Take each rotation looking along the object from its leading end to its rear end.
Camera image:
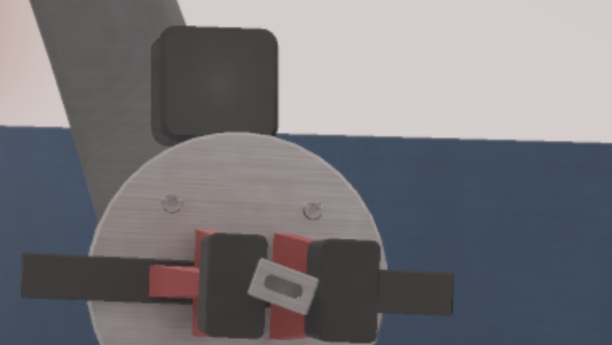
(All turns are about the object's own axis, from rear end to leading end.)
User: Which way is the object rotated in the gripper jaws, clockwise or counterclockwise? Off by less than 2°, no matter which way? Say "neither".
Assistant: Clockwise
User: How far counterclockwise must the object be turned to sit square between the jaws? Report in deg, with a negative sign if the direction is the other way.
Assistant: +18
